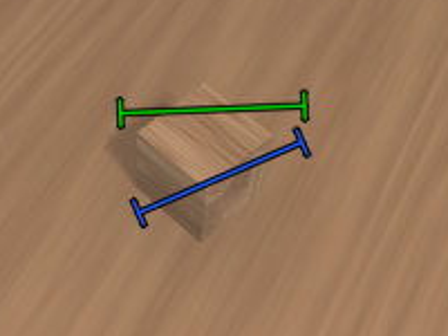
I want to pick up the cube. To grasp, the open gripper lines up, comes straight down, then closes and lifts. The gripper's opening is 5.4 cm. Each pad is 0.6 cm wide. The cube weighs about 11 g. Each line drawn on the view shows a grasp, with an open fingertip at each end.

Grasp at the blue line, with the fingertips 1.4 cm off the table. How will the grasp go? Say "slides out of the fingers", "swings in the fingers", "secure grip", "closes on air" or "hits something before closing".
secure grip
